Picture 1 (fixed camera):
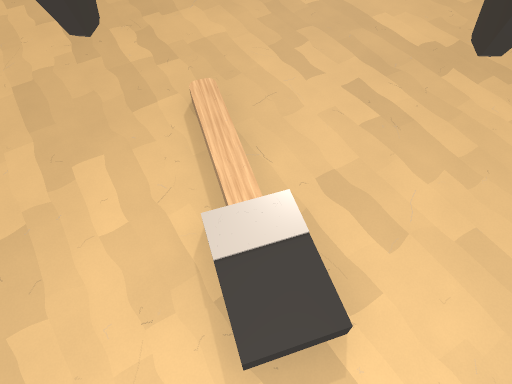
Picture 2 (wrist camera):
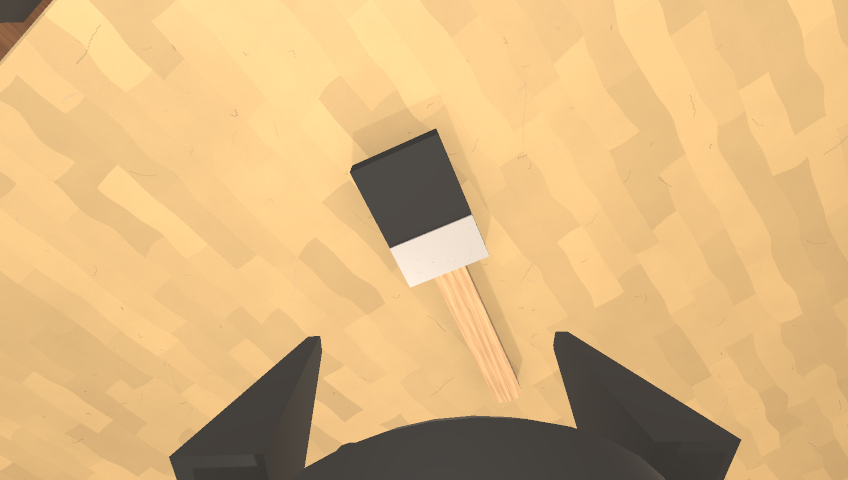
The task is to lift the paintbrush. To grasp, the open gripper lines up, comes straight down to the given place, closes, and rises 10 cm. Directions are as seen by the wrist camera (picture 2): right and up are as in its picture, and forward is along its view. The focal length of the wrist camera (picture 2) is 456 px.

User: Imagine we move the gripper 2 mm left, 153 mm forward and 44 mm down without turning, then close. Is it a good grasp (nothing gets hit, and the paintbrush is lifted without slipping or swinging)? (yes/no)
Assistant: no
